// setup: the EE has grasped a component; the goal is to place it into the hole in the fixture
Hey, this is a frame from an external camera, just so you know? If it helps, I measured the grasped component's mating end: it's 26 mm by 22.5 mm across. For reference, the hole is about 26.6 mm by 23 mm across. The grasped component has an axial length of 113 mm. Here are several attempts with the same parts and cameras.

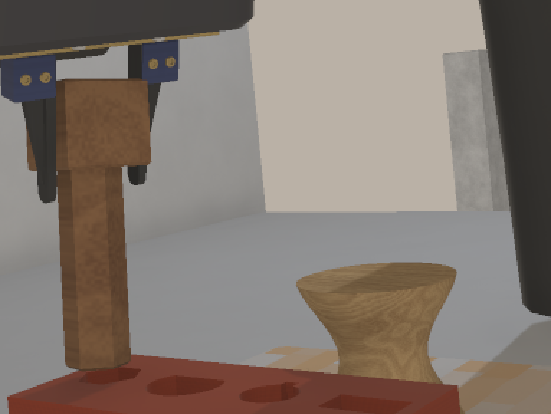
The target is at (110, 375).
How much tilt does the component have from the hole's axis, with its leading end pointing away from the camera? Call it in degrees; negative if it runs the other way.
-3
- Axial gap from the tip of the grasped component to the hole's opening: 5.6 mm

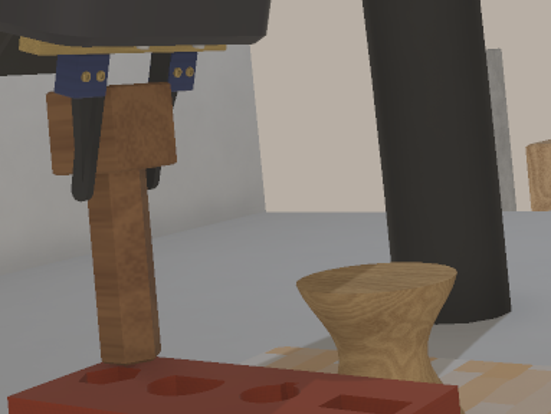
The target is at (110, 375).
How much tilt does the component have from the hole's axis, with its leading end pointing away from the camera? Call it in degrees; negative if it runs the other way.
-1
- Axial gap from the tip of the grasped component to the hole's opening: 2.7 mm

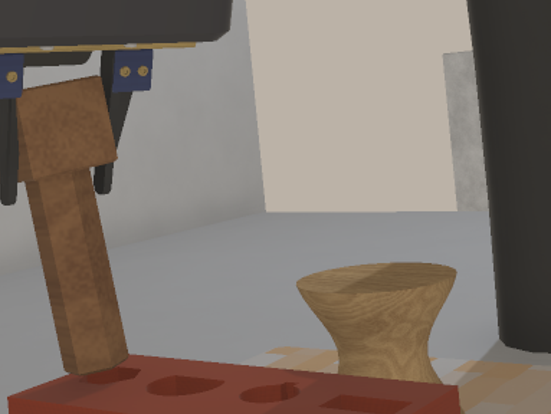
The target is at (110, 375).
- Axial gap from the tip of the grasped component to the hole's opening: 5.5 mm

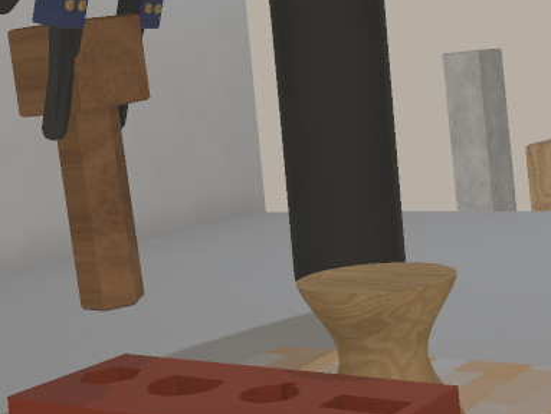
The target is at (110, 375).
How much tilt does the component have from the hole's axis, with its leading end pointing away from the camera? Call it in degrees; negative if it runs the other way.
+3
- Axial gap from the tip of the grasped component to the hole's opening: 29.3 mm

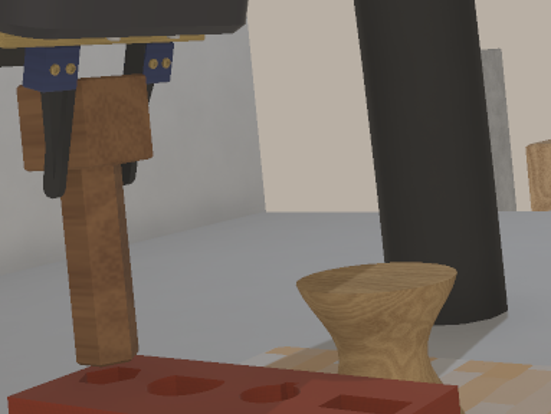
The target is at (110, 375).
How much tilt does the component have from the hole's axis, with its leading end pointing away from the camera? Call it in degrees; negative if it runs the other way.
0
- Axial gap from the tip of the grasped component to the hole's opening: 6.5 mm

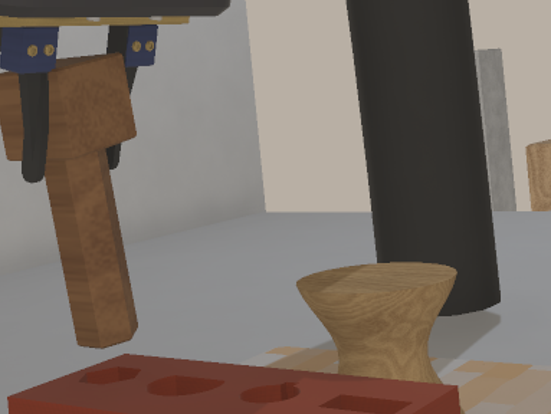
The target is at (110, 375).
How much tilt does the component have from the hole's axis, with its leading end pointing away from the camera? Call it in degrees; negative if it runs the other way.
+7
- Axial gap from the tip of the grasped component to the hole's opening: 14.4 mm

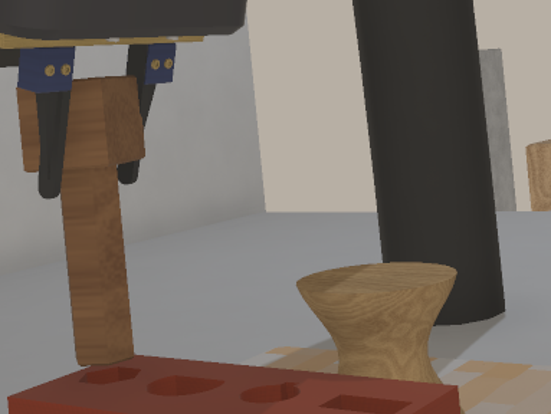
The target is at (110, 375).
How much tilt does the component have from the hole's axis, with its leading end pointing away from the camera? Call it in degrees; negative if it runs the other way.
0
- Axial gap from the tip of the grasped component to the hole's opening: 6.3 mm

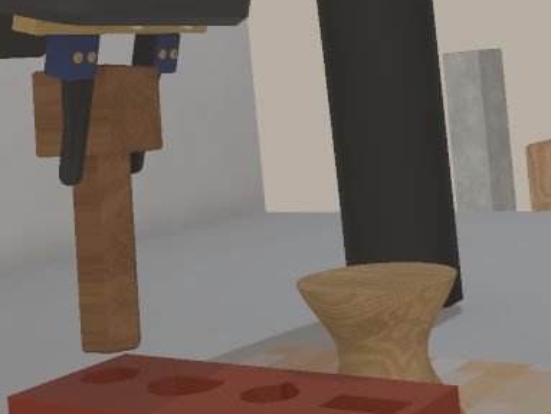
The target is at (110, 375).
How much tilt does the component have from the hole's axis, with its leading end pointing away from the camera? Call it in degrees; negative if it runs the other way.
-2
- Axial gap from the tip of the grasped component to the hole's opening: 10.4 mm
